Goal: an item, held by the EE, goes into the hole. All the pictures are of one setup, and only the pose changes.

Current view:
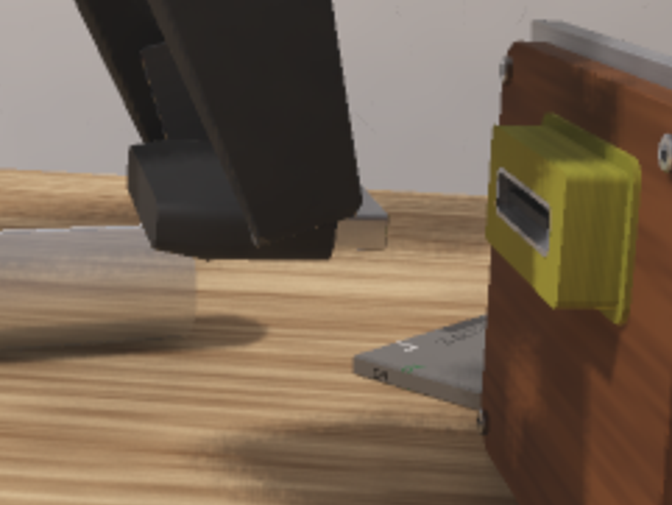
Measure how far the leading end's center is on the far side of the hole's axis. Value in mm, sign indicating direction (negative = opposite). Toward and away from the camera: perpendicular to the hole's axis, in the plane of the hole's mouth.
-1.9
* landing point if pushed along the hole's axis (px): [525, 202]
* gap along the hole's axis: 24.0 mm

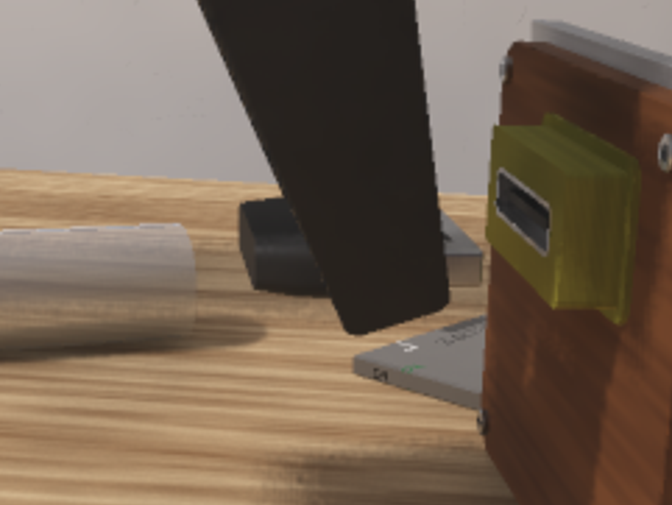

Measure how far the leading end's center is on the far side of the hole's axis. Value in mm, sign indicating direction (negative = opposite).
0.9
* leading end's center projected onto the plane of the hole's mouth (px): [519, 246]
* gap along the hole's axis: 8.9 mm

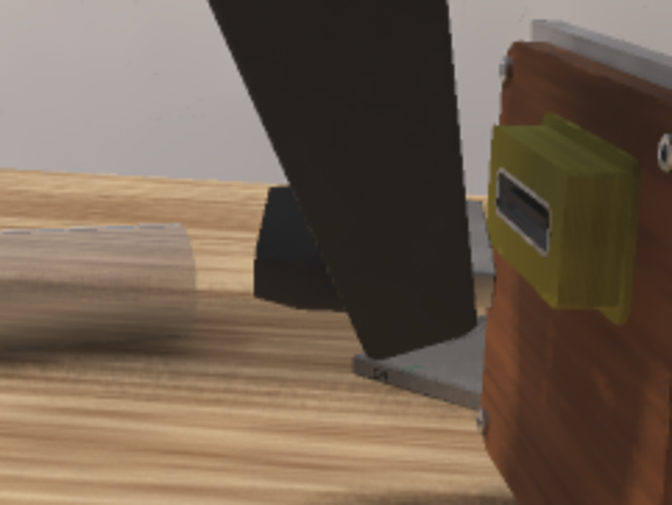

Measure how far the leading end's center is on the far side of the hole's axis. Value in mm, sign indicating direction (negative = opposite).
-11.3
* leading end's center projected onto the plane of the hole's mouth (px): [542, 251]
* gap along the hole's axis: 7.6 mm

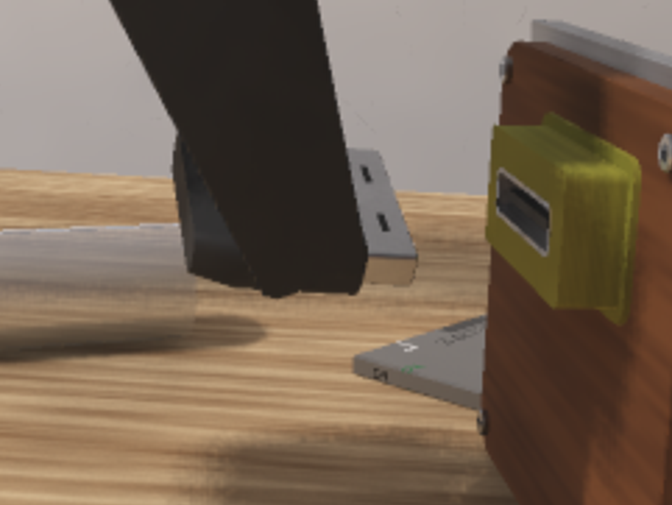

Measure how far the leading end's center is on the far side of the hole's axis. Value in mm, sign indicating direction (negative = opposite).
2.2
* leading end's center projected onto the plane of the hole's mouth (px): [517, 216]
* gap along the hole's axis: 18.2 mm

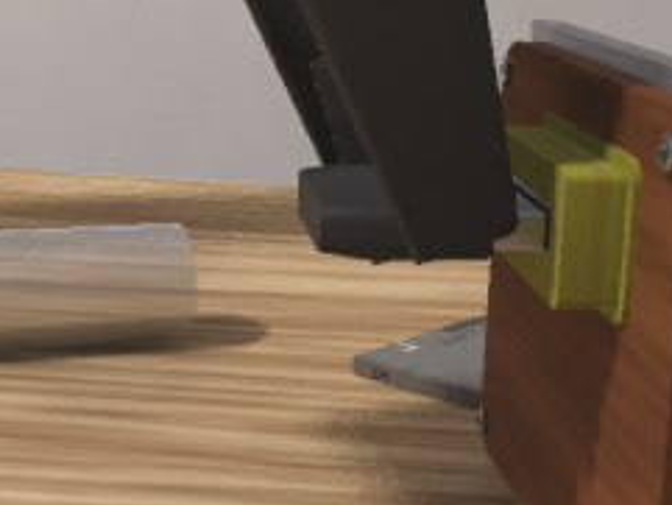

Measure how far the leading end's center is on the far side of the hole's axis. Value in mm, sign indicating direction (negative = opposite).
0.0
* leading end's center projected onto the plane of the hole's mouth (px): [521, 211]
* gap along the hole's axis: 0.2 mm

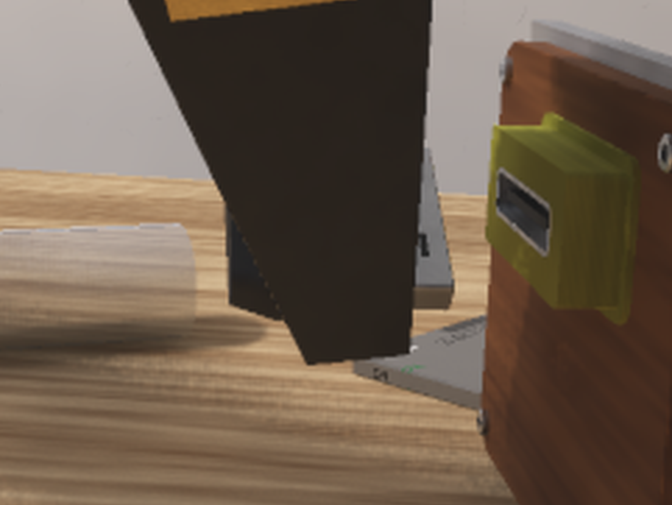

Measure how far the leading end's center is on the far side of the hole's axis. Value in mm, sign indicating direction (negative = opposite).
2.9
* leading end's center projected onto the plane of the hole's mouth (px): [516, 226]
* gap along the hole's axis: 11.5 mm

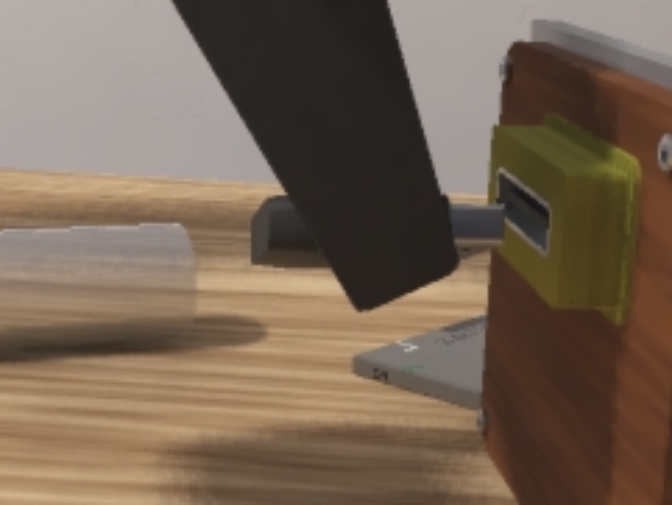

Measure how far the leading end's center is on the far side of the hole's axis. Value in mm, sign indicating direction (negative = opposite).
-6.8
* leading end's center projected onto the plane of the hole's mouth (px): [533, 235]
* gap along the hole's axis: 7.7 mm

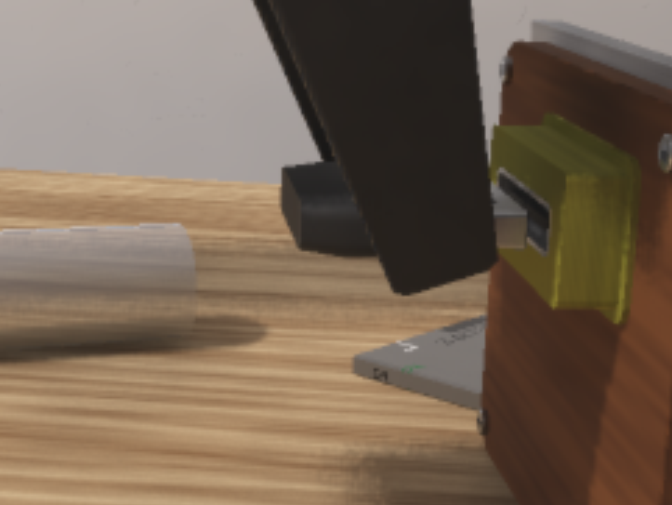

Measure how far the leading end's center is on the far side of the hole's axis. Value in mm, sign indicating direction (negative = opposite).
0.0
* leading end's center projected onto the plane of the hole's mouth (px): [521, 209]
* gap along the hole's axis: 2.7 mm
